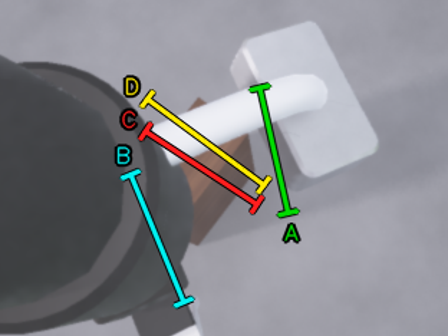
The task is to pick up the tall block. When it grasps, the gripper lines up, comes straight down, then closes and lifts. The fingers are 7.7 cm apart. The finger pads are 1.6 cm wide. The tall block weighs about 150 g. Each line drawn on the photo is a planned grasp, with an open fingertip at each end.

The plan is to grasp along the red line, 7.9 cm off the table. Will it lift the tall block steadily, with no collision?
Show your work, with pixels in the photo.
Open fingertips: (145, 131) and (256, 204)
Way in: clear.
The fingers overlap it by 3.8 cm from their tips.
Width at the pads: 3.3 cm
Once gripped, the pads press on it head-on.
Weight: about 150 g
Center of mass: (198, 181), 0.6 cm horizontally from the middle of where it's gripped
The pads can hold that.
Answer: Yes
